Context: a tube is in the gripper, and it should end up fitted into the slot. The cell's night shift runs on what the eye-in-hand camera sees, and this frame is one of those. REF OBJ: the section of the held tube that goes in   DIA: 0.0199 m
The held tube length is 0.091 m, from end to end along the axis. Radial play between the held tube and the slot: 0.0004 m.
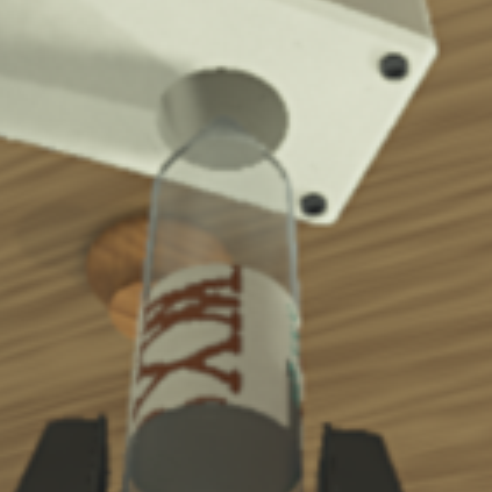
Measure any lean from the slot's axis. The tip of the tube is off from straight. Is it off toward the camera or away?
away
